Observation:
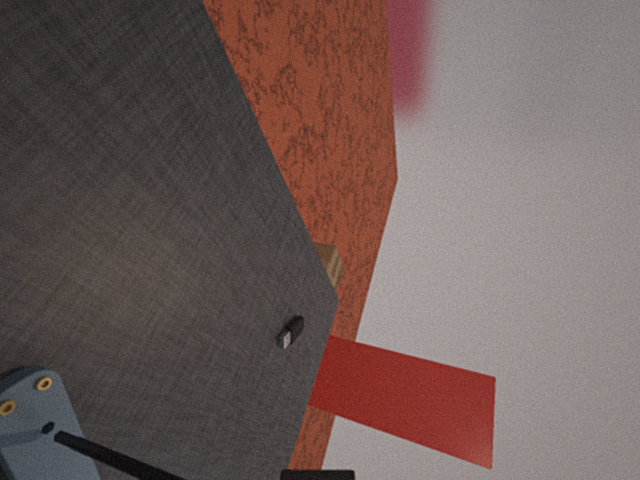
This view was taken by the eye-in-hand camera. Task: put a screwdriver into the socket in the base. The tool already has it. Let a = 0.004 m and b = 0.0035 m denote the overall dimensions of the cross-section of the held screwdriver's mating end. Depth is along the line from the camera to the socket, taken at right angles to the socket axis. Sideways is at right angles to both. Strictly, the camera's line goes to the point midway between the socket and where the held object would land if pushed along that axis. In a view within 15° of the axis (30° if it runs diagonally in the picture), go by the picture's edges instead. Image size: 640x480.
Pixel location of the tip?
(58, 435)
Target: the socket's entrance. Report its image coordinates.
(48, 427)
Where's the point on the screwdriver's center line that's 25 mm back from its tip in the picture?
(102, 454)
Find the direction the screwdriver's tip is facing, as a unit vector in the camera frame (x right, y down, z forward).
[-0.91, 0.01, 0.42]
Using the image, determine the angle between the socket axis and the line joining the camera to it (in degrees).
41
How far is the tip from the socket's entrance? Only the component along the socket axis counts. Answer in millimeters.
5 mm
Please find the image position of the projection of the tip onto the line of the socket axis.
(57, 433)
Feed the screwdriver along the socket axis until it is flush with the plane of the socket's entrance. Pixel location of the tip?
(50, 430)
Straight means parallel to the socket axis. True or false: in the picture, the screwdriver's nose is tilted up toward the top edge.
False
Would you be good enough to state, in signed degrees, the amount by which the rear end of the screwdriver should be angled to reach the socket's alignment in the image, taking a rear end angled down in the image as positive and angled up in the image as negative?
+3°
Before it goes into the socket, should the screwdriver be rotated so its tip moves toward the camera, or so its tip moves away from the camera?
It should be rotated so its tip moves toward the camera.
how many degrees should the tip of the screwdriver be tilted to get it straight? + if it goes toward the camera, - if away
+8°
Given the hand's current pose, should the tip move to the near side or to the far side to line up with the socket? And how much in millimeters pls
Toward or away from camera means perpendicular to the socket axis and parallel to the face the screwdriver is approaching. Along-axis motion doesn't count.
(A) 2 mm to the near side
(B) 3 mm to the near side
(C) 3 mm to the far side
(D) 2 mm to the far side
A
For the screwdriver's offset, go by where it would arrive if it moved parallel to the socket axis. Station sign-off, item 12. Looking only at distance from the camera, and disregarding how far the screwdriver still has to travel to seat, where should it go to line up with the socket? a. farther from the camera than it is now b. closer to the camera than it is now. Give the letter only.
b
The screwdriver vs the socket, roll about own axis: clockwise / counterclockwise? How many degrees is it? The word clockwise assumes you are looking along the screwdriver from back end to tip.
1° clockwise
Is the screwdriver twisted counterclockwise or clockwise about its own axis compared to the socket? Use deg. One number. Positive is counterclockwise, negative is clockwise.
-1
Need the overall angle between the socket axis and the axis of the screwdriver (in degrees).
8
